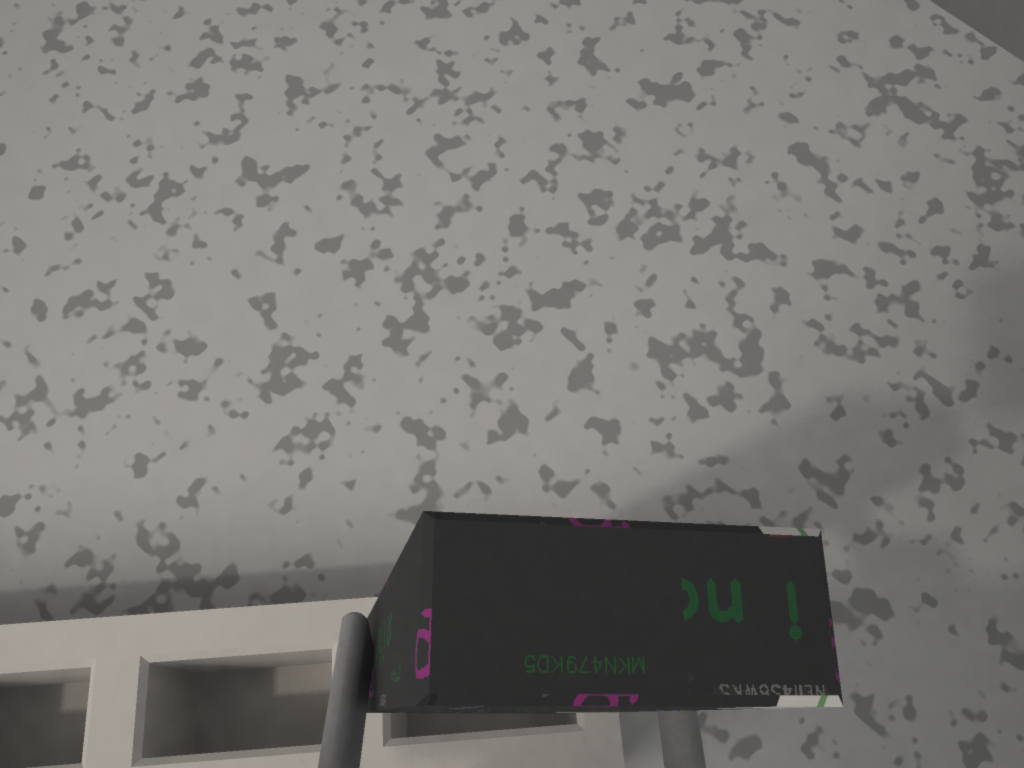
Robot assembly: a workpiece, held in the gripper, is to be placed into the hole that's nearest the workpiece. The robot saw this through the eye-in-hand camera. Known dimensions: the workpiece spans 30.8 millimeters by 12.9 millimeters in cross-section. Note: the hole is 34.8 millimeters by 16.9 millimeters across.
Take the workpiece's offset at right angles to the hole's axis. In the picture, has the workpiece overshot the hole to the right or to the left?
It has overshot to the left.
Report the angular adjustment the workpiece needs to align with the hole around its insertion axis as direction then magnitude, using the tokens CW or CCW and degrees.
CCW 4.1
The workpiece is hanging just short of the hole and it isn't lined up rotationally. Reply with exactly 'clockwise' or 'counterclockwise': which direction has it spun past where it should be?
clockwise
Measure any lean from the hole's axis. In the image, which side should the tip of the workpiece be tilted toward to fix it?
Right
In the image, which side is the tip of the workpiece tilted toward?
Left
